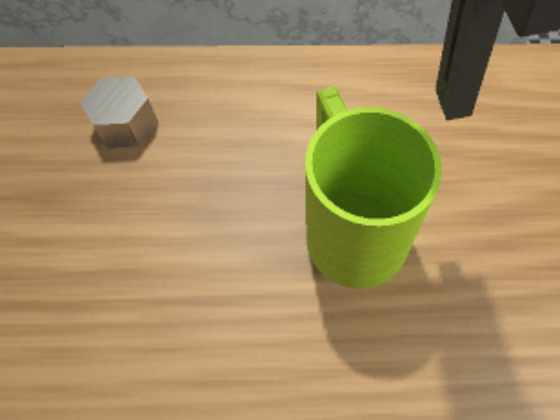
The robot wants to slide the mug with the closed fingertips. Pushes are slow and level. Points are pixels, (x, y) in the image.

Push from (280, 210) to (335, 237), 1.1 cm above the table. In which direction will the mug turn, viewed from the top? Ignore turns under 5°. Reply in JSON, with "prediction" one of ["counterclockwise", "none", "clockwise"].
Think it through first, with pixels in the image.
In the image, it goes mostly right.
The center of mass is at (358, 200). Projected to the push's height, it's at (354, 223).
The push's line passes below the center of mass.
Pushing right, below the center of mass, turns it counterclockwise.
Answer: {"prediction": "counterclockwise"}
